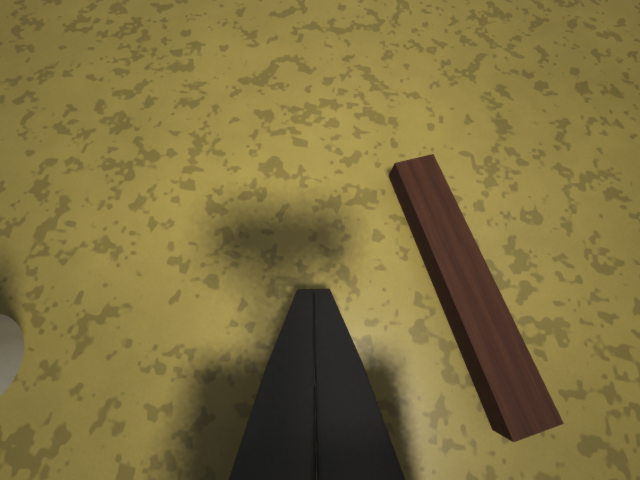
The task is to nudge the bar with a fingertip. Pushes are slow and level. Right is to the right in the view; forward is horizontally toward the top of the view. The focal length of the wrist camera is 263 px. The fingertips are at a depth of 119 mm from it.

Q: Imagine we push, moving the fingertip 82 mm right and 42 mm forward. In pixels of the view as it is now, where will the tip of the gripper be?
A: (476, 210)

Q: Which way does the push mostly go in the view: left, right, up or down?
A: right

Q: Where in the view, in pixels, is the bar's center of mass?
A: (459, 276)

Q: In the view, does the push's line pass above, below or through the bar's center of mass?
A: Above it

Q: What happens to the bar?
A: It slides, and turns clockwise by about 30° (seen from above).
